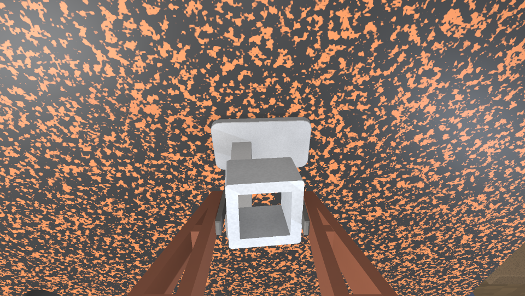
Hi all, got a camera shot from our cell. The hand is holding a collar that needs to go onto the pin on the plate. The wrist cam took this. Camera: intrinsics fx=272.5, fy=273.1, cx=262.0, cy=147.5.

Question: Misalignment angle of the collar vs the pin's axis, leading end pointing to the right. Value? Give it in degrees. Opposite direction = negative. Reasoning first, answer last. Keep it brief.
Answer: Leading end at [259, 187]
10 mm back along its center line: [262, 201]
If it were straight, that would be at [260, 207]
The difference has a component of 1.9 px to the right
At about 2.75 px/mm, that's 1.9 / 2.75 = 0.7 mm
Its back end leans asin(0.7 / 10) = 4° that way, so its leading end points to the left
So: -4
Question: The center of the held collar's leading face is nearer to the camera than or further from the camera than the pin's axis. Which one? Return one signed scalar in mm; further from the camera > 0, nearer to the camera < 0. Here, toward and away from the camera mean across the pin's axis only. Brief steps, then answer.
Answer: Leading end at [259, 187], pin at [238, 229]
Gap along the axis ≈ 9.2 mm
Pushed straight on, it lands at [259, 171]
Its miss has a component of 57.7 px nearer to the camera
Scale that way ≈ 1.46 px/mm
Offset = 57.7 / 1.46 = 39.5 mm
So: -39.5
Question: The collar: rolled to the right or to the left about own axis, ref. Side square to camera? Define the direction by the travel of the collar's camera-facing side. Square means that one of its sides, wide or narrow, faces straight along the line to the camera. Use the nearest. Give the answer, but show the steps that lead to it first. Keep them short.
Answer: Across its leading end, its midline runs from [227, 189] to [291, 185]
Square to the camera, that would run from [228, 193] to [290, 181]
So it's rolled about 9° to the right
So: right
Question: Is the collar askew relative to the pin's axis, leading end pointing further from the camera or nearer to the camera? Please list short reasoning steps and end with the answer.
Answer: If it were straight, the collar would be seen about 45° from end-on
It's seen about 31° from end-on
Its back end leans 45 - 31 = 14° nearer to the camera, so its leading end points further from the camera
So: further
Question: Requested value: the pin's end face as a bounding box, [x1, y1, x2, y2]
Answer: [224, 221, 252, 238]
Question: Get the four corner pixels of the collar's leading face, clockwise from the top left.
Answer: [225, 160], [292, 156], [290, 212], [229, 216]
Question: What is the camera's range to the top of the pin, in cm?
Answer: 14.5 cm
